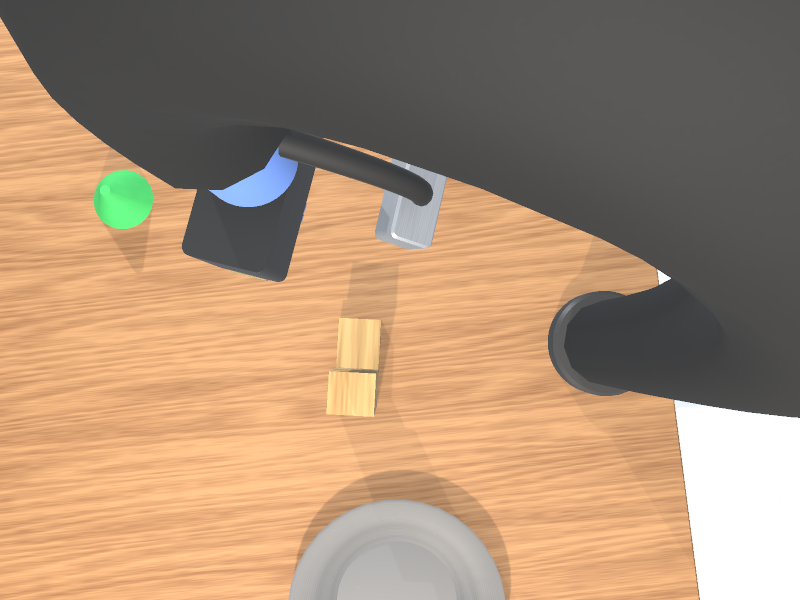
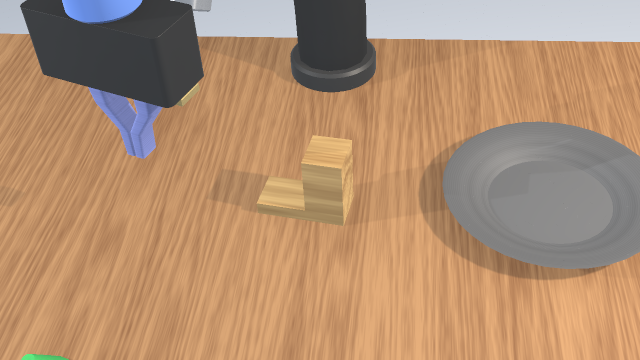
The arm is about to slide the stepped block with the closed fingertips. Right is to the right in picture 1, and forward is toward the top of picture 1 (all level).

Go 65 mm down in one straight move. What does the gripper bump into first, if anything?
Nothing
